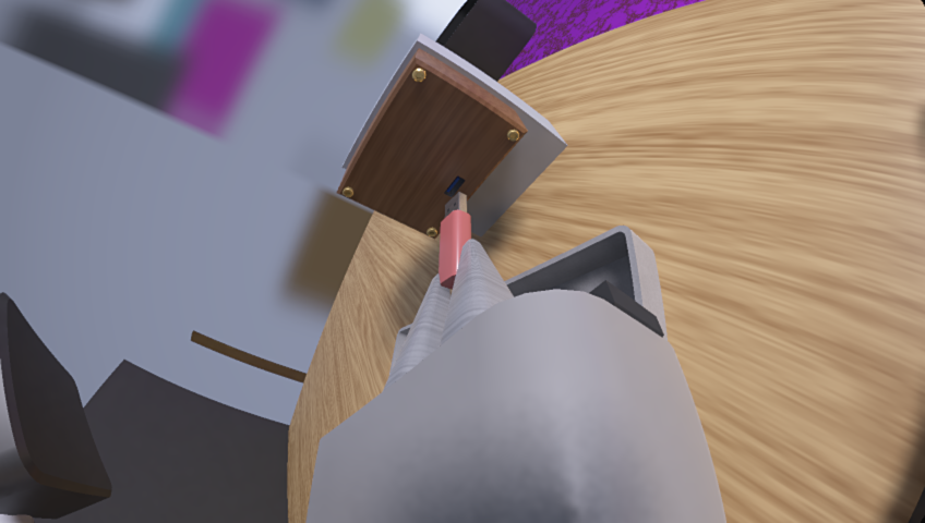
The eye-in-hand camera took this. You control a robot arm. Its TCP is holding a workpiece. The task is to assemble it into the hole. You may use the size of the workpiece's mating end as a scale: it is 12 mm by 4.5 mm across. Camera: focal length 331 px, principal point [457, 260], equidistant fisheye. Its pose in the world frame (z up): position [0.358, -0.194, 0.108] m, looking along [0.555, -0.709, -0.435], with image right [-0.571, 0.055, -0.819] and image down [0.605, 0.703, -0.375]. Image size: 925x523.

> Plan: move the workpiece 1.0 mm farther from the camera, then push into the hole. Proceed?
No. That move goes the wrong way. Tilt the workpiece's back end 4.4° right and 14.8° closer to the camera, pivoting on its tip. Shift the workpiece 1.0 mm closer to the camera. Then push it straight in.

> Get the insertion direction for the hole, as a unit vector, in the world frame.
[0.00, -1.00, 0.00]

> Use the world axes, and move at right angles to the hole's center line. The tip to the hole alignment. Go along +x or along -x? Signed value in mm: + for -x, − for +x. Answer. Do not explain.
0.8

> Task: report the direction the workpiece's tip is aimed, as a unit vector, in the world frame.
[-0.25, -0.96, 0.10]

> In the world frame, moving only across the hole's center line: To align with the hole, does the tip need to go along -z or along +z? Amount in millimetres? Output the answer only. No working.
+z, 0.6 mm
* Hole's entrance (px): [454, 186]
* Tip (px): [455, 199]
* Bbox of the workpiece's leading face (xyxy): [444, 191, 466, 208]
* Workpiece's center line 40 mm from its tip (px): [454, 273]
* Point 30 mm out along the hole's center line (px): [457, 223]
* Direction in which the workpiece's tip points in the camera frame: [0.01, -0.86, 0.50]
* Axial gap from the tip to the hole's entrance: 10.5 mm
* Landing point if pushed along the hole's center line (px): [454, 188]
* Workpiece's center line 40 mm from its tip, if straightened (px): [460, 257]
